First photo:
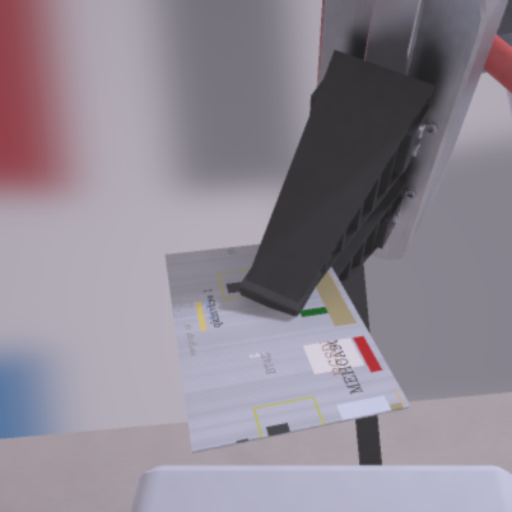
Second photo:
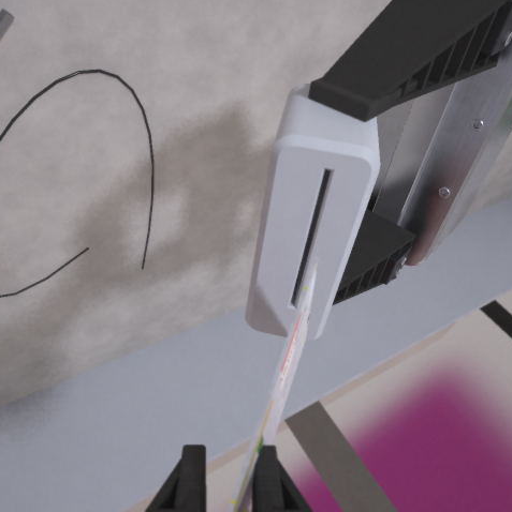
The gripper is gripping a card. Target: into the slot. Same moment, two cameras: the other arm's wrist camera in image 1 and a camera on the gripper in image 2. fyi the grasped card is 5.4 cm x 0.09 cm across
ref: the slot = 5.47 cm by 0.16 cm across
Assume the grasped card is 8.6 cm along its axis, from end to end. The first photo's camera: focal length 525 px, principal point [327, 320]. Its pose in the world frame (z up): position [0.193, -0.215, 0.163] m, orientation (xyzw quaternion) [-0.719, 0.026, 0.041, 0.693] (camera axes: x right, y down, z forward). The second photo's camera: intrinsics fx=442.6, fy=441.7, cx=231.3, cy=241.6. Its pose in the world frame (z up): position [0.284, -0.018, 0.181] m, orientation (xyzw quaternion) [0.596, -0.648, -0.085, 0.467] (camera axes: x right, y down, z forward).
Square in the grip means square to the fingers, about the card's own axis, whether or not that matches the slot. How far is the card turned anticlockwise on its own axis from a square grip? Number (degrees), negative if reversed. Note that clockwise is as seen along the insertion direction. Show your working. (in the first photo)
Across its tip, its midline runs from [198, 451] to [405, 408]
Square in the fingers, that would run from [200, 458] to [406, 401]
So it's rolled about 5° anticlockwise
So: +5

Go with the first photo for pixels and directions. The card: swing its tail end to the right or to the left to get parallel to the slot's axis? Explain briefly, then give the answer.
Tip at [307, 428]
50 mm back along its center line: [263, 305]
If it were straight, that would be at [311, 281]
The difference has a component of 49.0 px to the left
At about 3.28 px/mm, that's 49.0 / 3.28 = 14.9 mm
Its tail end leans asin(14.9 / 50) = 17° that way, so its tip points to the right
So: right

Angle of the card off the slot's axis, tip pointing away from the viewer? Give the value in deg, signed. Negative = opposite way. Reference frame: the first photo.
-9

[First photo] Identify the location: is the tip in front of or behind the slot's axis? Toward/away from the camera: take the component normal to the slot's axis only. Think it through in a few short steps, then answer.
The first photo: tip at [307, 428], slot at [351, 486]
The second photo: tip at [309, 304], slot at [307, 248]
Let g be the gap along the axis, d the offset away from the first photo's camera, and s the offset to the right in the first photo
s ≈ -10.3 mm
In the first photo it looks 13.4 mm out along the axis: 0.92 g - 0.4 d - 0.02 s = 13.4
In the second photo it looks 2.7 mm across the axis (right is positive): -0.99 d + 0.1 s = 2.7
Solving: g = 12.7 mm, d = -3.8 mm
So: in front

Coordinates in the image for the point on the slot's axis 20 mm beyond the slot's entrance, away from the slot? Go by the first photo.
[349, 410]

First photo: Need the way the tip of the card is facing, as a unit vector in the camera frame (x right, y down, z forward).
[0.30, 0.61, -0.73]

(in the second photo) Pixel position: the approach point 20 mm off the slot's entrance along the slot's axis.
[301, 296]

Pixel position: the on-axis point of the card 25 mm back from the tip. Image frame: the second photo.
[283, 385]

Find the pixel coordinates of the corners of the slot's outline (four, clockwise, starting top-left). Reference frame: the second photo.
[324, 172], [330, 173], [294, 306], [289, 305]

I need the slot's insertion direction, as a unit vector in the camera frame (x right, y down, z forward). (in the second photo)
[0.21, -0.63, 0.74]

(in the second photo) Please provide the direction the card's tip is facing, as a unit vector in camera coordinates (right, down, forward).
[0.37, -0.79, 0.49]

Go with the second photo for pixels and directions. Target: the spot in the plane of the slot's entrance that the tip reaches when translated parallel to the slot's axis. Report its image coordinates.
[312, 274]

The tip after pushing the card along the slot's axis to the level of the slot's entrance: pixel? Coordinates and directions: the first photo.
[306, 479]
